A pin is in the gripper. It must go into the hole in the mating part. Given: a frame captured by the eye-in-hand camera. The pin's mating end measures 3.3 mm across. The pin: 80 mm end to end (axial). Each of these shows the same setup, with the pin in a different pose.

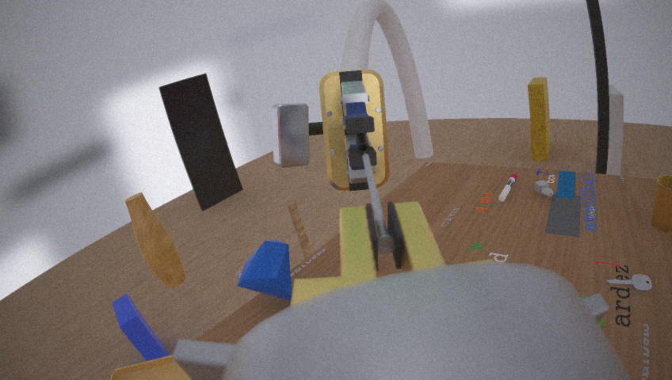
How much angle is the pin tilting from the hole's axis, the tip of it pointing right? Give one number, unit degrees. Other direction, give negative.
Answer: 0
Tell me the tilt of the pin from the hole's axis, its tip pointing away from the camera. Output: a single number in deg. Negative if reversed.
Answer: 0
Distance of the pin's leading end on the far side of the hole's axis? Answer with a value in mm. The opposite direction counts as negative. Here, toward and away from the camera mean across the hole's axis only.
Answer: 0.0
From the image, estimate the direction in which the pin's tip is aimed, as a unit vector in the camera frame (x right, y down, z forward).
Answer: [0.00, -0.47, 0.88]

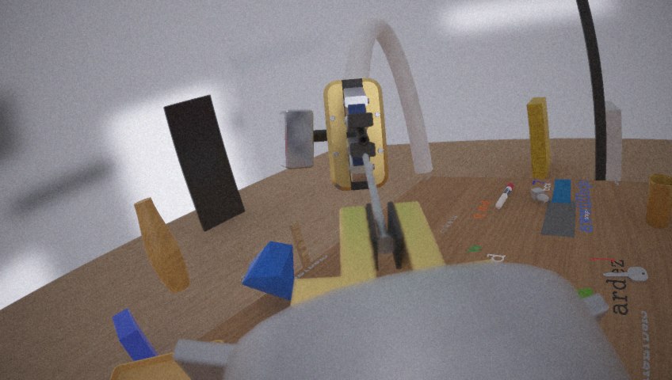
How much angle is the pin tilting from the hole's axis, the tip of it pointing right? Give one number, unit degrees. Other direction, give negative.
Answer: 0
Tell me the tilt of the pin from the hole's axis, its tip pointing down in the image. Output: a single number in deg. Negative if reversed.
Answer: -5
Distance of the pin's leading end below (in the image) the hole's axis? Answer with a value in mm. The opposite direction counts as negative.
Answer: 0.1
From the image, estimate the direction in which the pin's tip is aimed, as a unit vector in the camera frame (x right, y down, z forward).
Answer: [0.00, -0.47, 0.88]
